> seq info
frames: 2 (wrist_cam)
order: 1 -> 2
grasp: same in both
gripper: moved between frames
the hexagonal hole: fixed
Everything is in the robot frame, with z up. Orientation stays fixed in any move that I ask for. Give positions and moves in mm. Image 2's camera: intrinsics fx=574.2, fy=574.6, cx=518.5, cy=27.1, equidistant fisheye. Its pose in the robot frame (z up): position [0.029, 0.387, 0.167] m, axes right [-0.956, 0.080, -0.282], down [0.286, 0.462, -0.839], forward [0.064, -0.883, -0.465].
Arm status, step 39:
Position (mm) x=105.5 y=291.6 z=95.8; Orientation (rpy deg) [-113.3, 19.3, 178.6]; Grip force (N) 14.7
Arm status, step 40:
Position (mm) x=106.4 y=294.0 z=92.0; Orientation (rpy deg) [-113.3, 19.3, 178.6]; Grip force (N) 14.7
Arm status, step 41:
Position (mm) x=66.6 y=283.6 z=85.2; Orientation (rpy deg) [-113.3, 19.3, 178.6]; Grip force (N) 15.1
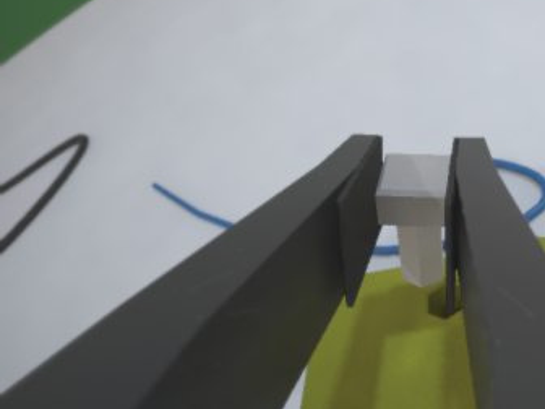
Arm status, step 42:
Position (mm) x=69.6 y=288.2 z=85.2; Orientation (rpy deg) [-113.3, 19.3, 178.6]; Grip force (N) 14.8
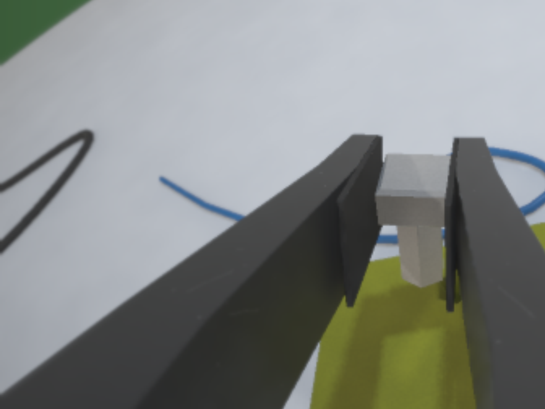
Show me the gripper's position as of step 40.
x=106.4 y=294.0 z=92.0
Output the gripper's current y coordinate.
288.2 mm
